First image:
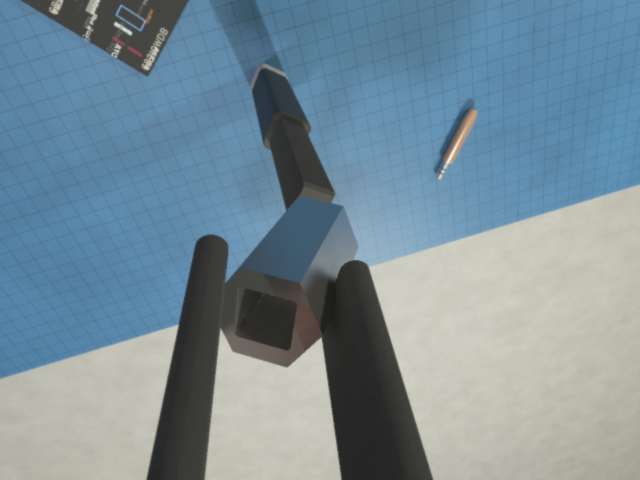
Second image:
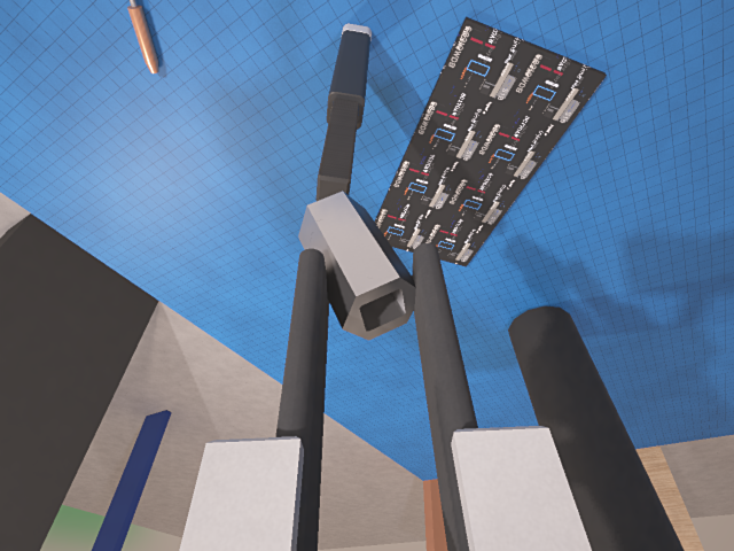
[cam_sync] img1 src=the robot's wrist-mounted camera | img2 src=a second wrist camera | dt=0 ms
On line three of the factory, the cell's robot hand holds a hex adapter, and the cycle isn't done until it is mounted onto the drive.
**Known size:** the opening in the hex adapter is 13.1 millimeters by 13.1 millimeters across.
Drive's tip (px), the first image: (311, 204)
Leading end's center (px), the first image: (315, 235)
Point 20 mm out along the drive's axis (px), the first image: (322, 236)
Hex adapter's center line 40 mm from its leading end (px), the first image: (270, 309)
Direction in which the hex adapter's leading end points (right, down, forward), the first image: [0.24, -0.42, 0.88]
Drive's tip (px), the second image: (332, 192)
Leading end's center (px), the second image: (332, 222)
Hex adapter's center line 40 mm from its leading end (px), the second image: (378, 301)
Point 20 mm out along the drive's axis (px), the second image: (327, 227)
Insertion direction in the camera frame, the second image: [0.04, -0.73, 0.68]
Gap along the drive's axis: 18 mm
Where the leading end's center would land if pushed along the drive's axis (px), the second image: (336, 190)
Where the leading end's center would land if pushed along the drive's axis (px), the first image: (306, 206)
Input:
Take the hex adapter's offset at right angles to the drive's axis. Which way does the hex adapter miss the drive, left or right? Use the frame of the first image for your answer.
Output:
left
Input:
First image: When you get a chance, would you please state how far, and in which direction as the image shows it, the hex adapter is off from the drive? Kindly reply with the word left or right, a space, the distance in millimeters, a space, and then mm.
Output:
left 2 mm
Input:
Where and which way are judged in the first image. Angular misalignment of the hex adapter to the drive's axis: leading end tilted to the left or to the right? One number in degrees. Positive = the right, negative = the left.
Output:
21
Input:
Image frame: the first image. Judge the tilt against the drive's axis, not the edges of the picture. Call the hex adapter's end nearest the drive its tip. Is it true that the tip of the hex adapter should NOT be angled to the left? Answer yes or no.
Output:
no
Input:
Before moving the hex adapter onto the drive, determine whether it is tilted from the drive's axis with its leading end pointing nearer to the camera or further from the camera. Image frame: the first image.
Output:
Further
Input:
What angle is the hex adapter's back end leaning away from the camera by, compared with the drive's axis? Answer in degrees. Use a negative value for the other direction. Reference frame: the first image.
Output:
-14
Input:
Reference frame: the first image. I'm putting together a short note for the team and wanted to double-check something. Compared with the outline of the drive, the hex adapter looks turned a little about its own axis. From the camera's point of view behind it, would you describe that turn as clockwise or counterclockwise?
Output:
Counterclockwise
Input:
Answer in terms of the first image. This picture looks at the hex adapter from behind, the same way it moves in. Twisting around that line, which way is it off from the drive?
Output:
Counterclockwise.
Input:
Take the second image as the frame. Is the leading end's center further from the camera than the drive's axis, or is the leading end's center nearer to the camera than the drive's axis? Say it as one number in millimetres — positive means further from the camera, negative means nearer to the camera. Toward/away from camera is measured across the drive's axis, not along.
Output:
-1
